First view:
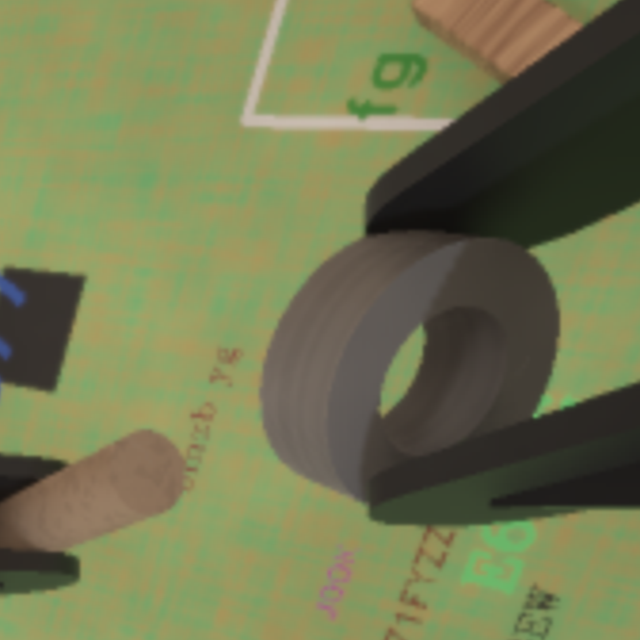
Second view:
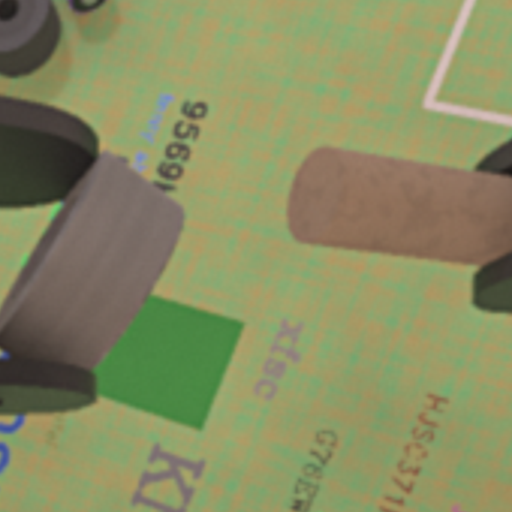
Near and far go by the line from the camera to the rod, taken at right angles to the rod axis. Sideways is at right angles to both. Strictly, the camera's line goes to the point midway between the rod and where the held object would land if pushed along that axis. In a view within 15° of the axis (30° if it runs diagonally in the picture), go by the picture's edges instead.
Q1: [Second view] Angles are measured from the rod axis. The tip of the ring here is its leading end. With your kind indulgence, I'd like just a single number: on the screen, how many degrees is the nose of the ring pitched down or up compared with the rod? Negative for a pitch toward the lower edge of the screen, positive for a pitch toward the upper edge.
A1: -27°

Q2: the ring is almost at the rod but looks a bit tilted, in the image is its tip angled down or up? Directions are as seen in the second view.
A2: its tip is angled down.

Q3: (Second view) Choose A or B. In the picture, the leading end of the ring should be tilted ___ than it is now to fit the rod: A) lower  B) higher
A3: B

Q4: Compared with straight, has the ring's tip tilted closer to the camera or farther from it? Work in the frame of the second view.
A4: Closer to the camera.

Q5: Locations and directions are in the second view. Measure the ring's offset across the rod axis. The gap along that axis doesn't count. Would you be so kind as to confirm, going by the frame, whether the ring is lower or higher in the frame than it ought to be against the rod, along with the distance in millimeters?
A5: Lower, 9.7 mm

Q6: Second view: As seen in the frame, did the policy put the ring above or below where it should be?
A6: Below

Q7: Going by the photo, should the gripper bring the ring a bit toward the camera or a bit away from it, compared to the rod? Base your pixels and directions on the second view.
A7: A bit toward the camera, 8.7 mm.
